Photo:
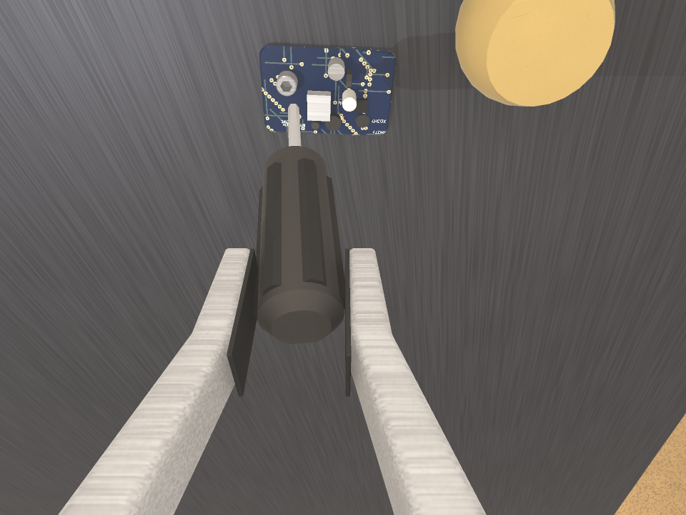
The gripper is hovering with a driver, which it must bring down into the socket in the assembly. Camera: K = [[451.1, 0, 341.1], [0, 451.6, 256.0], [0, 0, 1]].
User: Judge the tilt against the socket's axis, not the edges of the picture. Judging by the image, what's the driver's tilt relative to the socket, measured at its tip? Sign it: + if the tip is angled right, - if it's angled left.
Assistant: -6°

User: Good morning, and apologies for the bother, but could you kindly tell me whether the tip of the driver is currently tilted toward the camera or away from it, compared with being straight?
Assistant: Toward

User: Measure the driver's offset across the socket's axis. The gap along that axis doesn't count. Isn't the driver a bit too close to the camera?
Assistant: Yes

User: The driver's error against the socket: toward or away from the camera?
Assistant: Toward

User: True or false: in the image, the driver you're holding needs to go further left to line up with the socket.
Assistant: True

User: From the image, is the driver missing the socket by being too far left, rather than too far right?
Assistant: No
